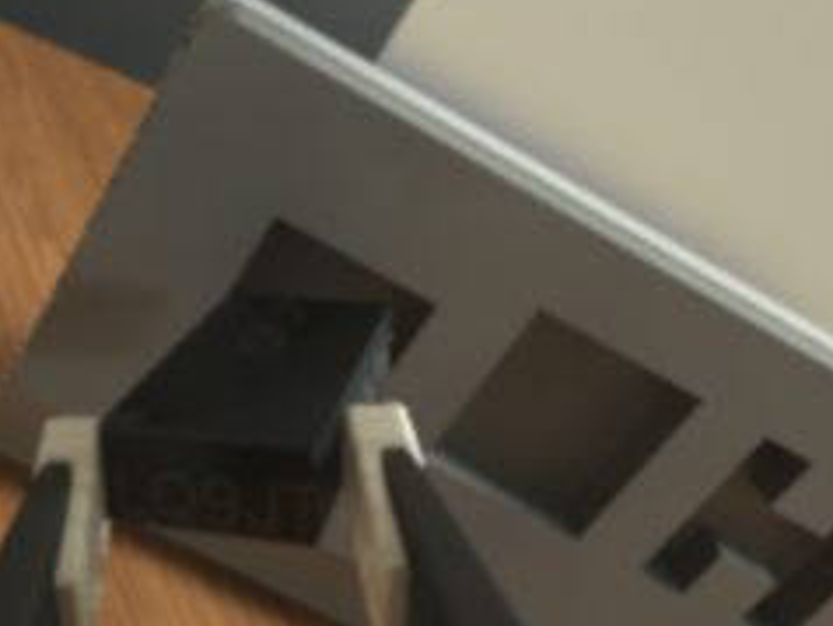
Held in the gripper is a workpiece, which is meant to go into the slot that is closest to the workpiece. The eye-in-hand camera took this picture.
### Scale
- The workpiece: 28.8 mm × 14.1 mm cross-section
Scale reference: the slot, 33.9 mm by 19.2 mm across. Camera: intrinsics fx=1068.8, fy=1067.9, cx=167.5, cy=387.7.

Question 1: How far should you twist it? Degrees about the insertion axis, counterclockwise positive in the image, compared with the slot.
-32
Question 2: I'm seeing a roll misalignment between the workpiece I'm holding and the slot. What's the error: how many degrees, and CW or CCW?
32° CCW
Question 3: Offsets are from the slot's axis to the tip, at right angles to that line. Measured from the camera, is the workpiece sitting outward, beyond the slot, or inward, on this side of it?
Outward
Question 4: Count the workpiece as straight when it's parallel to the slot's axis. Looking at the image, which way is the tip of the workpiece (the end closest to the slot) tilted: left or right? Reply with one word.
right
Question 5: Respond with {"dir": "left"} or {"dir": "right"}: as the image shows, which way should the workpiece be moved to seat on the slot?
{"dir": "right"}
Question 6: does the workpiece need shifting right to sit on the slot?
yes
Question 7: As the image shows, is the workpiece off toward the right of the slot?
No
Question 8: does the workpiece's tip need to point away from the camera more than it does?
no
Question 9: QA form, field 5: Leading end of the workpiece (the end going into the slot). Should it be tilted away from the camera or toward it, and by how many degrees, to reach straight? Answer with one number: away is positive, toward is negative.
-7°
